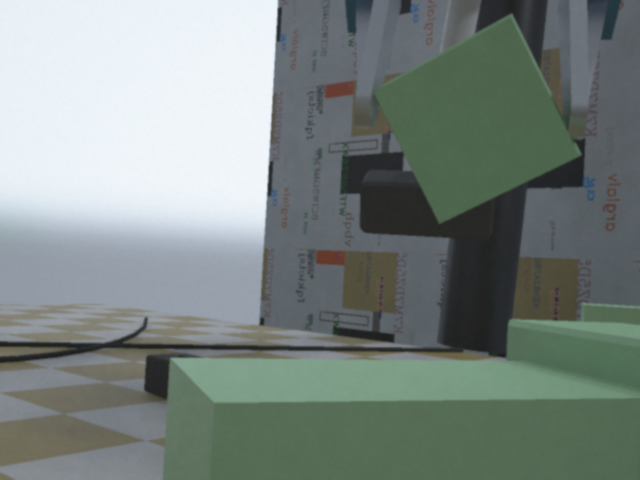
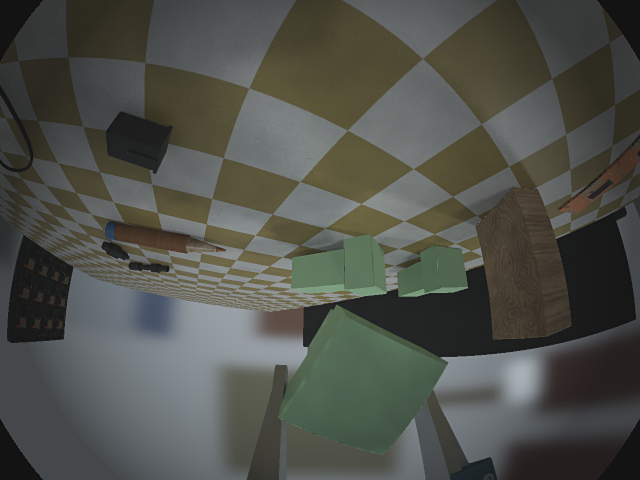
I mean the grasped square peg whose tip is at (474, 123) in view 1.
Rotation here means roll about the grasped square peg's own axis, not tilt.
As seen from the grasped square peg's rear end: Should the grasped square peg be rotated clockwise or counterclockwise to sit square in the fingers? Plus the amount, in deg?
counterclockwise, 31°
